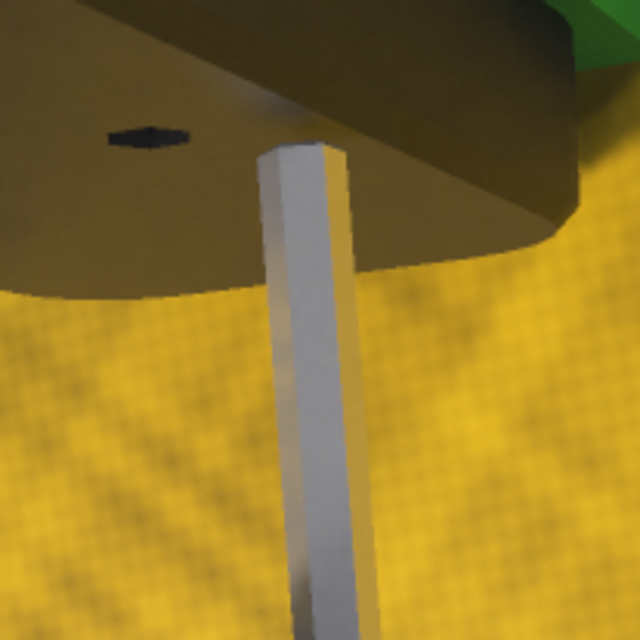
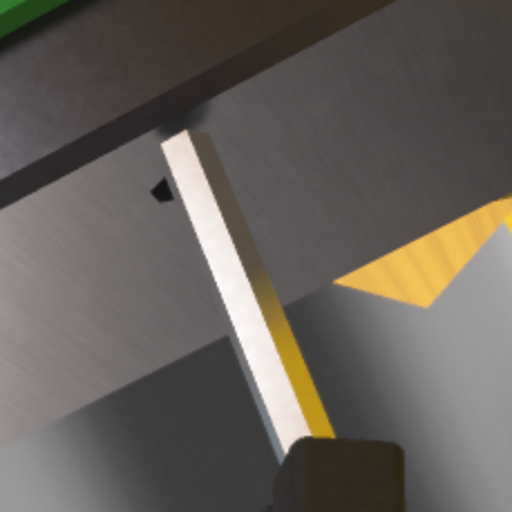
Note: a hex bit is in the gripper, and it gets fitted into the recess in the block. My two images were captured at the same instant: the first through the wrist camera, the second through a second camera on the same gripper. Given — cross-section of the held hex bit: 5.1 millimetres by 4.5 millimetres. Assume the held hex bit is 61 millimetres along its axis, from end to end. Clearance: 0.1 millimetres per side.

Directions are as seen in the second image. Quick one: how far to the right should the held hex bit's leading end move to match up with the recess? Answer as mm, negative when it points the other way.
-2.0

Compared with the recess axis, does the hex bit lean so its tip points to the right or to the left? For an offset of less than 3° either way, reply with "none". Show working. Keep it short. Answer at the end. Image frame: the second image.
Tip at (182, 144)
20 mm back along its center line: (261, 337)
If it were straight, that would be at (266, 339)
The difference has a component of 3.8 px to the left
At about 11.9 px/mm, that's 3.8 / 11.9 = 0.3 mm
Its tail end leans asin(0.3 / 20) = 1° that way, so its tip points to the right
So: none

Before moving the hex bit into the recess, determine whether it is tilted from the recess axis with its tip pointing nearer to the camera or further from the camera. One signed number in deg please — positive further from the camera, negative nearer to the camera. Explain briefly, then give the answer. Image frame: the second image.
Tip at (182, 144)
20 mm back along its center line: (261, 337)
If it were straight, that would be at (266, 339)
The difference has a component of 3.1 px nearer to the camera
At about 4.55 px/mm, that's 3.1 / 4.55 = 0.7 mm
Its tail end leans asin(0.7 / 20) = 2° that way, so its tip points further from the camera
So: 2

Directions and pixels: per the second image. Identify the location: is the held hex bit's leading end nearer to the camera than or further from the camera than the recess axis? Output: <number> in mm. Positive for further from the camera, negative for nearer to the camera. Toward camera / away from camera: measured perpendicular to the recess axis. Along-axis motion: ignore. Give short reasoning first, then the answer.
The second image: tip at (182, 144), recess at (177, 186)
The first image: tip at (301, 150), recess at (149, 138)
Let g be the gap along the axis, d the offset away from the second image's camera, and s the offset to the right in the second image
s ≈ 2.0 mm
In the second image it looks -3.1 mm out along the axis: 0.88 g + 0.48 d = -3.1
In the first image it looks 8.7 mm across the axis (right is positive): -0.93 d + 0.37 s = 8.7
Solving: g = 1.1 mm, d = -8.6 mm
So: -8.6
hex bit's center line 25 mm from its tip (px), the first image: (333, 581)
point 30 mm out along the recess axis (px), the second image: (296, 467)
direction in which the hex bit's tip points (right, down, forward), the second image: [-0.36, -0.88, 0.31]
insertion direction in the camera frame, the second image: [-0.38, -0.88, 0.28]
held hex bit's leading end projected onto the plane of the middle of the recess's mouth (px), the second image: (178, 133)
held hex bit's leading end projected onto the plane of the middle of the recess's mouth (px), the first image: (300, 128)
